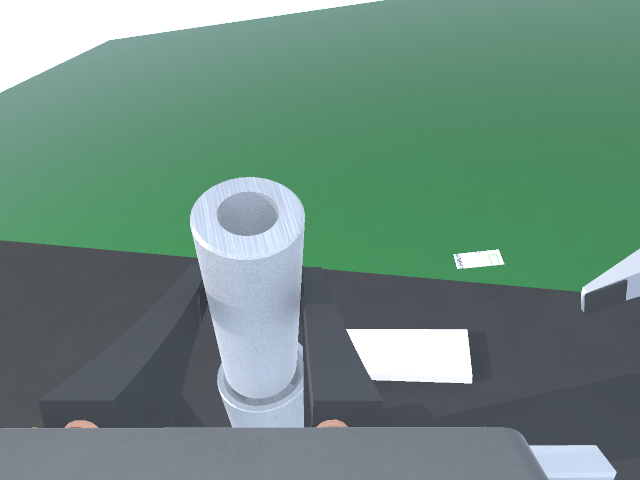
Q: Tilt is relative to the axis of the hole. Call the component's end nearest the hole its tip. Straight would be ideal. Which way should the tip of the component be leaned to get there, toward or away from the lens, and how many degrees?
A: Toward the lens, 15°

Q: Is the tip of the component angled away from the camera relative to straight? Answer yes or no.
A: yes

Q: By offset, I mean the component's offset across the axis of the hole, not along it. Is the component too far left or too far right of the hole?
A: left

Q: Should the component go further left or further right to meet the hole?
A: right

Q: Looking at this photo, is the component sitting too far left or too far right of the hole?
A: It's sitting too far left.

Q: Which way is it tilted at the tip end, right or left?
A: left

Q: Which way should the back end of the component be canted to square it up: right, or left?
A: It should be canted left.

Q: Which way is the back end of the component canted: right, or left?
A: It's canted right.
